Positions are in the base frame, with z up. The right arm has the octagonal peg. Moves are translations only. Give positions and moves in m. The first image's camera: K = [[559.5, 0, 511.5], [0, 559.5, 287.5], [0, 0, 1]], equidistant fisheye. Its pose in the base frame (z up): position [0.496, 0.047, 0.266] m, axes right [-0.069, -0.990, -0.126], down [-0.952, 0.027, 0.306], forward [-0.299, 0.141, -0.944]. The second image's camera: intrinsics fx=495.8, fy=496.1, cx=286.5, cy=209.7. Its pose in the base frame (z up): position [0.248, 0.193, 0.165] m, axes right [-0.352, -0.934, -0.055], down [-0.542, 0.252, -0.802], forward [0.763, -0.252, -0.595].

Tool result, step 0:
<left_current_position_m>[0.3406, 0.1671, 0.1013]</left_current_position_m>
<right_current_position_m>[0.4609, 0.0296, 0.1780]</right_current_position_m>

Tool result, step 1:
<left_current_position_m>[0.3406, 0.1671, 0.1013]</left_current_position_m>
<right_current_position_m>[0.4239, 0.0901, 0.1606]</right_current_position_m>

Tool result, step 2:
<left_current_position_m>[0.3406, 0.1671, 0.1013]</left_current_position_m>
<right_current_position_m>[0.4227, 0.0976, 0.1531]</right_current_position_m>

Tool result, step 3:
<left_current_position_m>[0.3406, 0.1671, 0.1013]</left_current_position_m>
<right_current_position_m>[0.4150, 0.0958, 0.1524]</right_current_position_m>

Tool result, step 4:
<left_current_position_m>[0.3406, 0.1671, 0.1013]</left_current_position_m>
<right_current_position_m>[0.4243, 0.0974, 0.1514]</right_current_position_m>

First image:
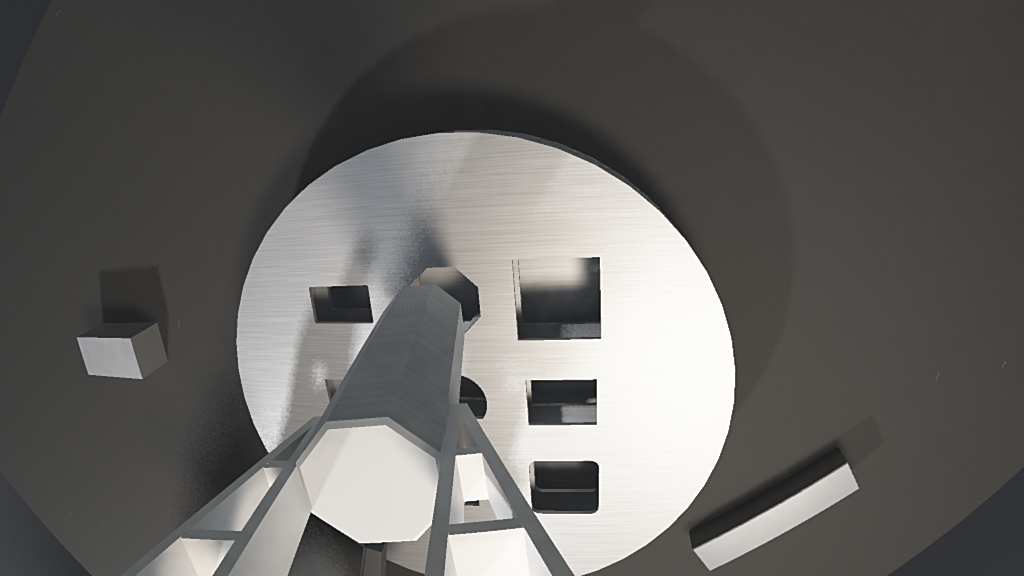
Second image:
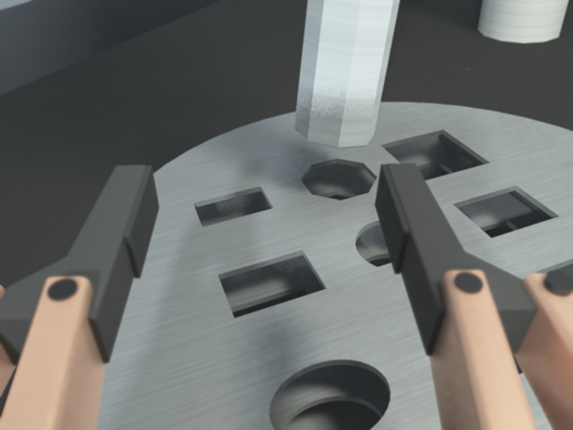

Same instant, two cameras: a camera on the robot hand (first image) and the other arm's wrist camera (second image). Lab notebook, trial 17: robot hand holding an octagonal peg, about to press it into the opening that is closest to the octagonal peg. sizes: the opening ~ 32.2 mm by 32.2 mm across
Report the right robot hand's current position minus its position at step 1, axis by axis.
[0.0004, 0.0073, -0.0092]

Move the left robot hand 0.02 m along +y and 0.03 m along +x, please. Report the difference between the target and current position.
[0.0300, 0.0200, 0.0000]

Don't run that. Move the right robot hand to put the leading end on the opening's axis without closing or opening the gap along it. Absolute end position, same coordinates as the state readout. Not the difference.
[0.4246, 0.0949, 0.1514]
